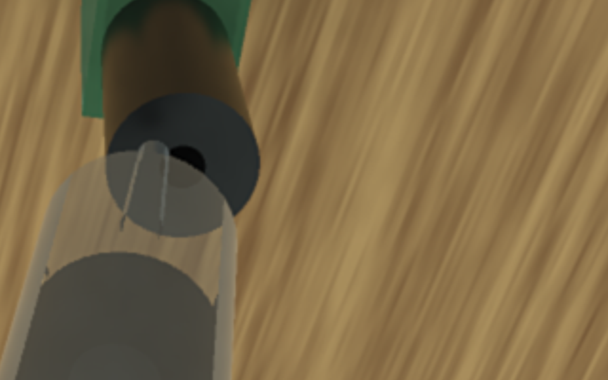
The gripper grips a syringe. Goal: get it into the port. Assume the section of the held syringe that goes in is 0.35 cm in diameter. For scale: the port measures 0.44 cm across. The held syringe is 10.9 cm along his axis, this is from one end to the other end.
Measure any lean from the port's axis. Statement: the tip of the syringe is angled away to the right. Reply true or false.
true
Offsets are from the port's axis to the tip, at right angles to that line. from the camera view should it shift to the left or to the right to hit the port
to the right
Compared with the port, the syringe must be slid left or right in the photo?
Right
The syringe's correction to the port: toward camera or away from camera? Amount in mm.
Away from camera, 4 mm.
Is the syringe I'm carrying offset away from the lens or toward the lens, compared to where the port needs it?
It's offset toward the lens.
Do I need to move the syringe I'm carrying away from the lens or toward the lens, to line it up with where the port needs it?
I need to move it away from the lens.
